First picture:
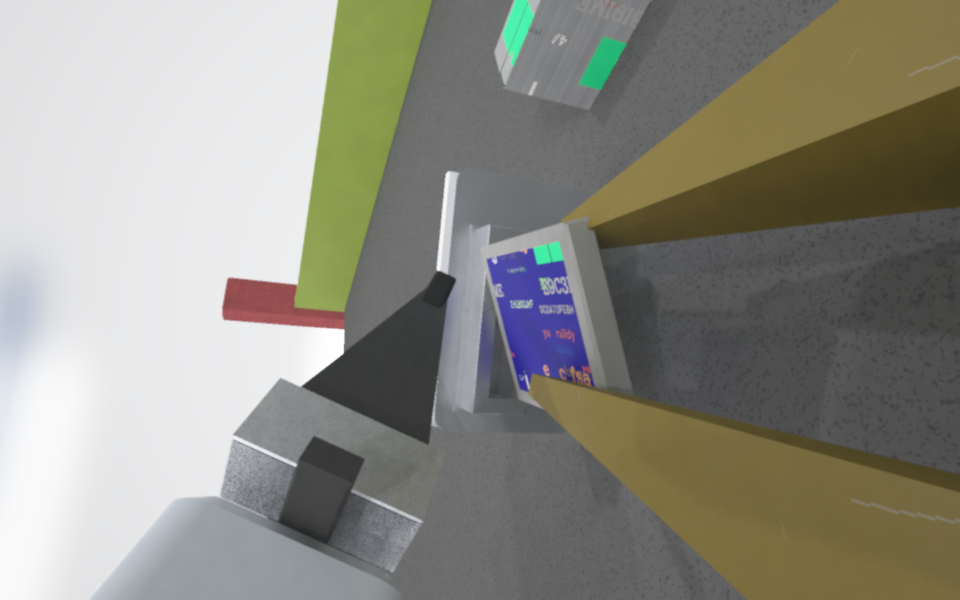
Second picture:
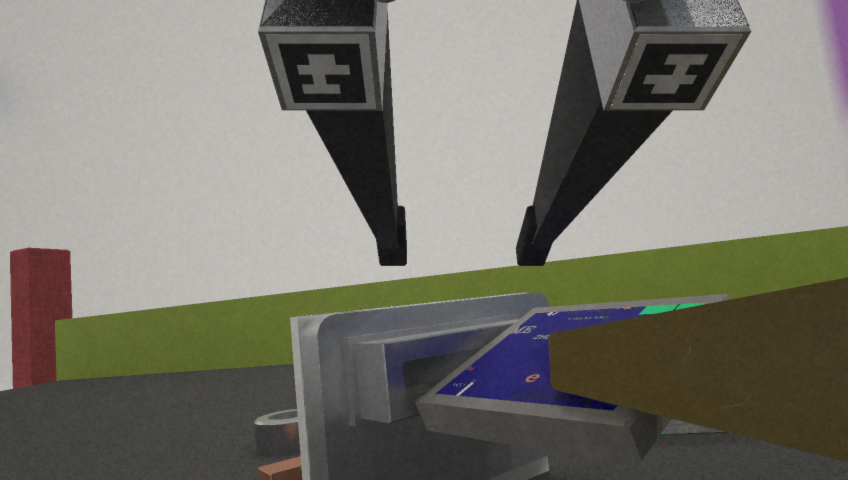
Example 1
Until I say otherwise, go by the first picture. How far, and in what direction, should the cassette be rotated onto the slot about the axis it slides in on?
21 degrees clockwise
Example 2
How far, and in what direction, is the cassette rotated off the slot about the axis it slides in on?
21 degrees counterclockwise
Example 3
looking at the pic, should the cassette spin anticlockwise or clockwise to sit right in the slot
clockwise
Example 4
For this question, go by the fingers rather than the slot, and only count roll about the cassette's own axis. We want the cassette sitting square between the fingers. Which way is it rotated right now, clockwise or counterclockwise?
Right now it's rotated counterclockwise, by 27°.
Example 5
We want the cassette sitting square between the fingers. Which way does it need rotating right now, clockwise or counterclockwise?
It needs rotating clockwise, by 27°.
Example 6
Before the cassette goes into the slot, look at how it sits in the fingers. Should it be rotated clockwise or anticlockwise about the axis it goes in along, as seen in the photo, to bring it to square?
It should be rotated clockwise.
